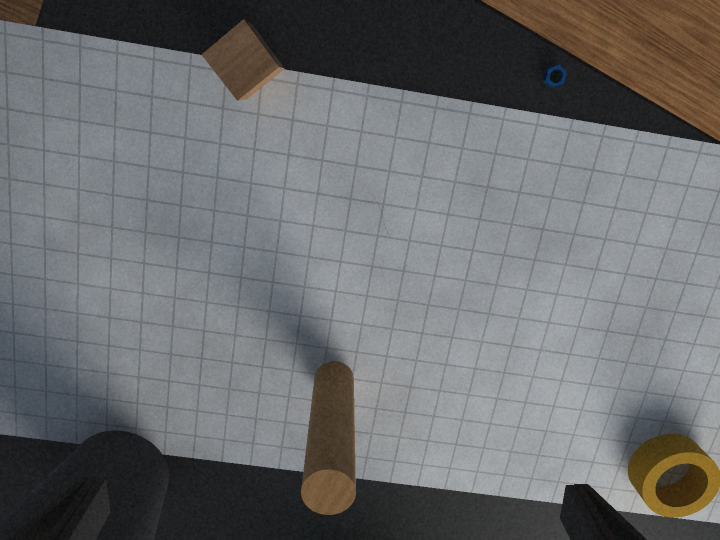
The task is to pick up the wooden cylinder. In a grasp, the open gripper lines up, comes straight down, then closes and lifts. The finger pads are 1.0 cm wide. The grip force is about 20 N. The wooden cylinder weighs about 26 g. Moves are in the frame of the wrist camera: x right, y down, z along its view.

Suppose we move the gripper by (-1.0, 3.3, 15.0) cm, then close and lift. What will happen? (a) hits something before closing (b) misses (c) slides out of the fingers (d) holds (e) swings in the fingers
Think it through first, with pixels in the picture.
Open fingertips: (224, 440) and (433, 443)
Their height above the table: 6.3 cm
Way in: clear.
The fingers overlap it by 3.6 cm from their tips.
Width at the pads: 2.3 cm
Once gripped, the pads press on it head-on.
Weight: about 26 g
Center of mass: (331, 426), 0.0 cm horizontally from the middle of where it's gripped
The pads can hold that.
Answer: d

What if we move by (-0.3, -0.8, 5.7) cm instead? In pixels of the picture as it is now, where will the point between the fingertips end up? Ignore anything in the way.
(334, 402)

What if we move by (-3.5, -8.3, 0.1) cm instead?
(186, 134)
